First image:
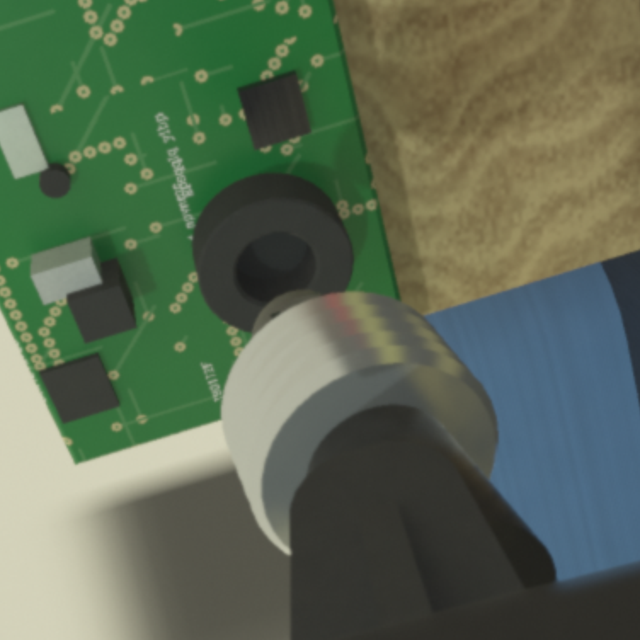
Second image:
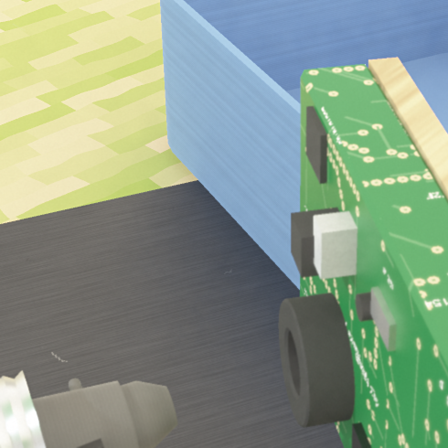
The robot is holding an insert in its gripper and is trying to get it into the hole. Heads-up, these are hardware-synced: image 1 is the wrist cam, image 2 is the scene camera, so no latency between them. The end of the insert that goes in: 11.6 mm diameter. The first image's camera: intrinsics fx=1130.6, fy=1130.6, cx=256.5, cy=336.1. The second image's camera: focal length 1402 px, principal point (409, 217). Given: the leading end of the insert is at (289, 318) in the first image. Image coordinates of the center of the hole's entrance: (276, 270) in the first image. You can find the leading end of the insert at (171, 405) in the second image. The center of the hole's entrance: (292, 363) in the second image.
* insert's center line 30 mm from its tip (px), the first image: (361, 440)
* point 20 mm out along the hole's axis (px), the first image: (302, 347)
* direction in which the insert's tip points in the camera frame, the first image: [-0.22, -0.43, 0.87]
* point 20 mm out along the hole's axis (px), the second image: (180, 380)
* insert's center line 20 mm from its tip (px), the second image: (55, 442)
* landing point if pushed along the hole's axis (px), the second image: (301, 385)
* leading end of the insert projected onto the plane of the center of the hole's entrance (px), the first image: (261, 232)

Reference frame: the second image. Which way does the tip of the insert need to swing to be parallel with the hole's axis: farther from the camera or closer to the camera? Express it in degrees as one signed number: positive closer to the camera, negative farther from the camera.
1

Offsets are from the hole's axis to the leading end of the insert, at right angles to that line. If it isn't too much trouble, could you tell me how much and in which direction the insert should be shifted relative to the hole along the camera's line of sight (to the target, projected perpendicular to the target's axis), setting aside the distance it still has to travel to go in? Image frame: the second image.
6 mm away from the camera

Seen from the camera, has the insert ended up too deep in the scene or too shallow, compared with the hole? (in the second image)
Too shallow

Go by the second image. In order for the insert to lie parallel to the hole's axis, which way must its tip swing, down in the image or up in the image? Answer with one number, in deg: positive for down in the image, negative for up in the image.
9

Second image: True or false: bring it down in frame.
False

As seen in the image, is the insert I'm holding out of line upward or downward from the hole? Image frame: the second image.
downward

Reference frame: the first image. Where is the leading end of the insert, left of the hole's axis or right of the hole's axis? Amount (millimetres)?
0 mm
